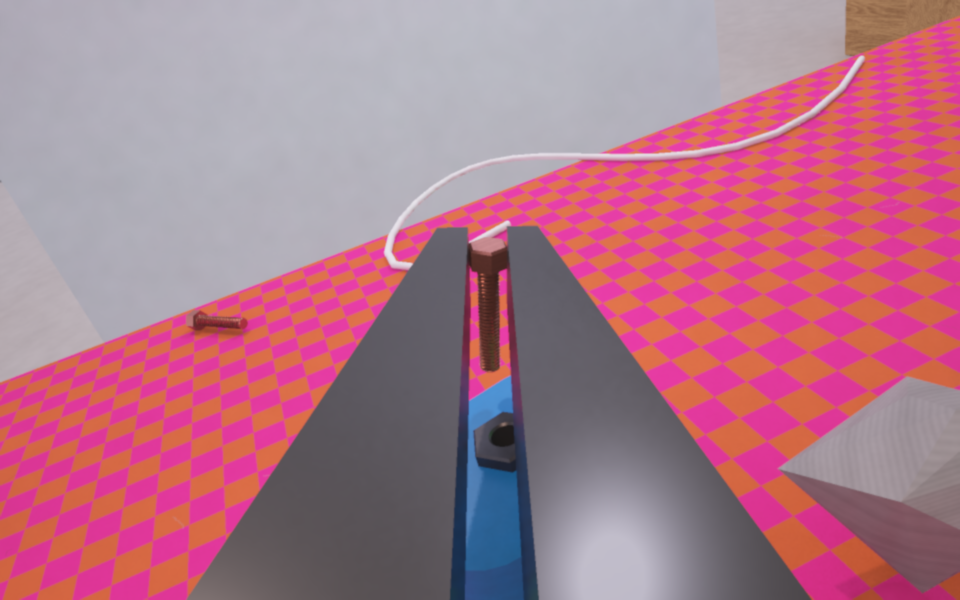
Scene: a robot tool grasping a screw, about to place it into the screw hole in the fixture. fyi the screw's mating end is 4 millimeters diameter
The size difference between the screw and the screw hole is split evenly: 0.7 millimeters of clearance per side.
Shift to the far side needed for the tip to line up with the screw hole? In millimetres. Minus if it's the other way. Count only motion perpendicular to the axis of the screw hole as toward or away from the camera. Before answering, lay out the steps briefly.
Tip at (490, 366), screw hole at (505, 434)
Gap along the axis ≈ 4.2 mm
Pushed straight in, it lands at (495, 384)
Its miss has a component of 50.8 px to the far side
Scale that way ≈ 3.5 px/mm
Offset = 50.8 / 3.5 = 14.5 mm
So: -14.5
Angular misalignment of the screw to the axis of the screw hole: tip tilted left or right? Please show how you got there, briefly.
Tip at (490, 366)
20 mm back along its center line: (488, 272)
If it were straight, that would be at (462, 275)
The difference has a component of 25.6 px right
At about 5.8 px/mm, that's 25.6 / 5.8 = 4.4 mm
Its upper end leans asin(4.4 / 20) = 13° that way, so its tip points left
So: Left
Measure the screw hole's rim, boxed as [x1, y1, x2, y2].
[490, 423, 521, 445]
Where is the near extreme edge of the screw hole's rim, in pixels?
(508, 444)
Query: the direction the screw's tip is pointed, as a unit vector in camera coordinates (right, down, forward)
[0.02, 0.87, 0.50]
